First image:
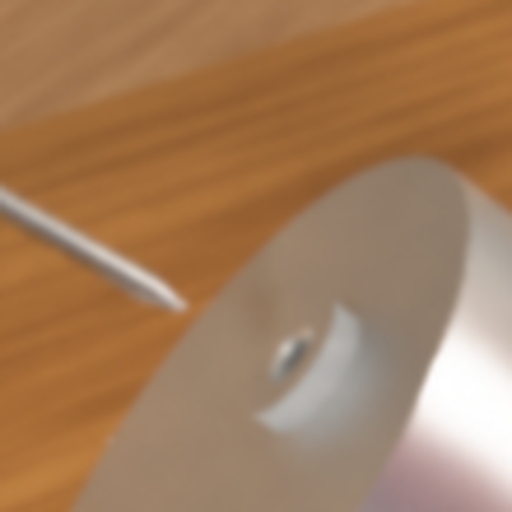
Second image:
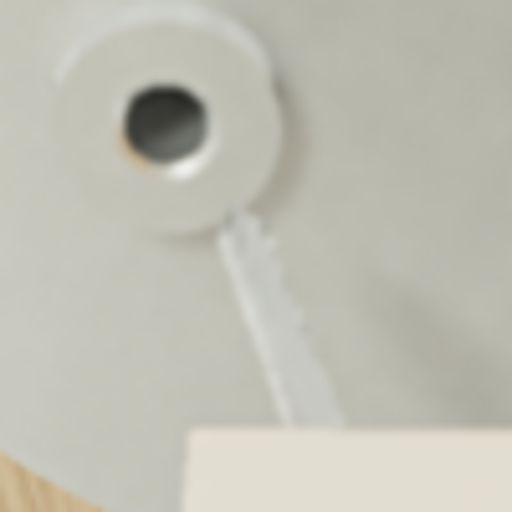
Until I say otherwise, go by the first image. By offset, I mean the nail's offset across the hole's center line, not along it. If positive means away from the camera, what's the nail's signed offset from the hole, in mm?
+3.4 mm
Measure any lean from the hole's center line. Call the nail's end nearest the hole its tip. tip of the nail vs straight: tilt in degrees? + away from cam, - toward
-7°
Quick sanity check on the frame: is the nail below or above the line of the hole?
Below
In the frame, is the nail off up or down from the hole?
down
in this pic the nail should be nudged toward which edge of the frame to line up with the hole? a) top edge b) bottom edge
a
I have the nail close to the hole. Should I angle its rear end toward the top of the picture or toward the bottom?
Top
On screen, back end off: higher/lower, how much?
Lower, 6°
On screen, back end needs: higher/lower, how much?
Higher, 6°
